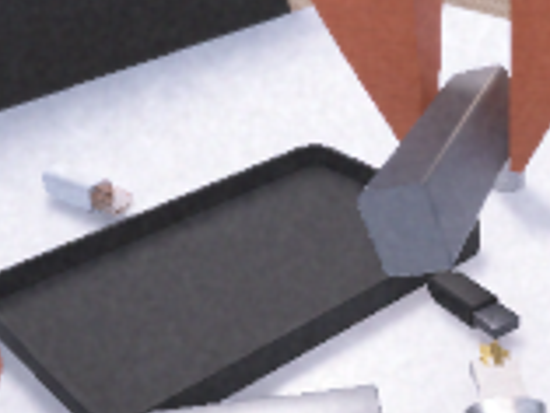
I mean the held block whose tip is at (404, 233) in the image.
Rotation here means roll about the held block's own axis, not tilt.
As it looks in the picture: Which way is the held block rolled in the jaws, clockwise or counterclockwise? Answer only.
Counterclockwise
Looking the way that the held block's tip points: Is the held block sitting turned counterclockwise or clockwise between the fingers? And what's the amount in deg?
18 deg clockwise
